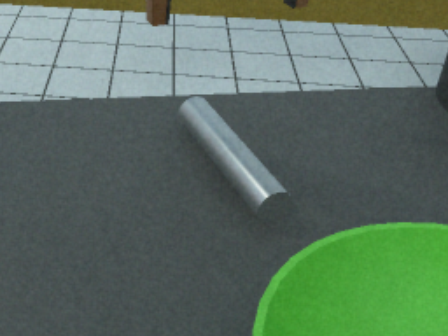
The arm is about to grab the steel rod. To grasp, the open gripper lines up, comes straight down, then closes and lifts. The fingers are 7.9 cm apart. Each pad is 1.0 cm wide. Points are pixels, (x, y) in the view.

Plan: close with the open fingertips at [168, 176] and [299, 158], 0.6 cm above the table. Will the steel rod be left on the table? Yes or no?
No
